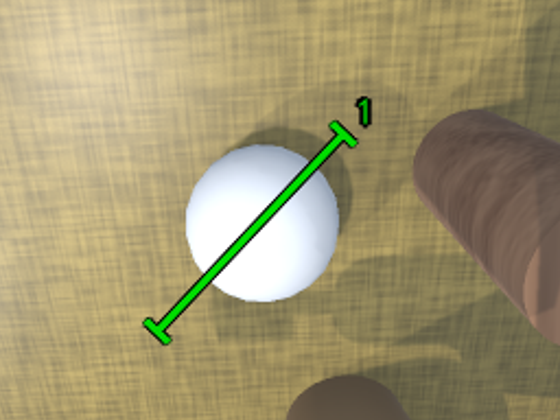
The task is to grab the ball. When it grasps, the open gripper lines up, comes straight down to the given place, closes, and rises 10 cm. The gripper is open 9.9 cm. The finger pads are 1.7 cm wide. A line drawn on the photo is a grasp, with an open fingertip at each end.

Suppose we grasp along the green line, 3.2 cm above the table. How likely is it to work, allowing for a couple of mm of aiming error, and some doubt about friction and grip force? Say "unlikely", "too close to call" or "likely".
likely
